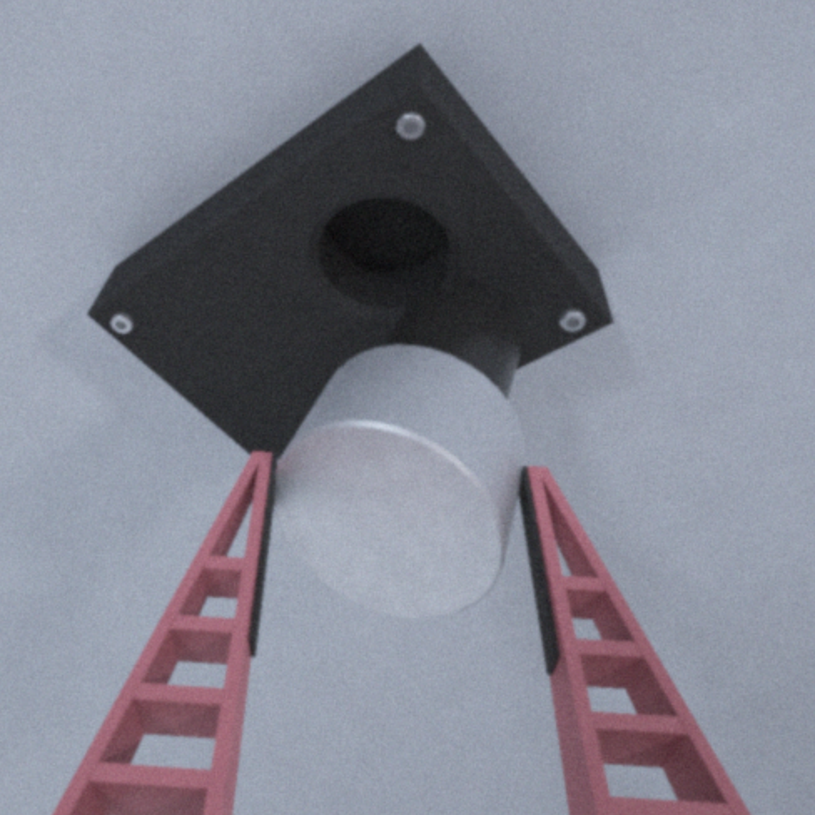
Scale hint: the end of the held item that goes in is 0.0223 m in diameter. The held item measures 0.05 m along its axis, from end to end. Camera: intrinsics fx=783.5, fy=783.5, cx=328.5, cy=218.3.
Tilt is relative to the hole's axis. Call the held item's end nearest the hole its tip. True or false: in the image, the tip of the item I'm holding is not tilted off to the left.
True
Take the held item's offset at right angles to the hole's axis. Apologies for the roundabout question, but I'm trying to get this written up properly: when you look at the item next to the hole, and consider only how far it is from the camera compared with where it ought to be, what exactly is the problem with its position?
It's too far from the camera
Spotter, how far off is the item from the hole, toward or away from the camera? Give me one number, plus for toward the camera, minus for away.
-13.7 mm
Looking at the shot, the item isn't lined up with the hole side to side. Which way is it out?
Right
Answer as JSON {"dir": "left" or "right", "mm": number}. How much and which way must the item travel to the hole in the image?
{"dir": "left", "mm": 14.1}
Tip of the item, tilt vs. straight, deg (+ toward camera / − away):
-10°
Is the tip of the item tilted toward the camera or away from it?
away
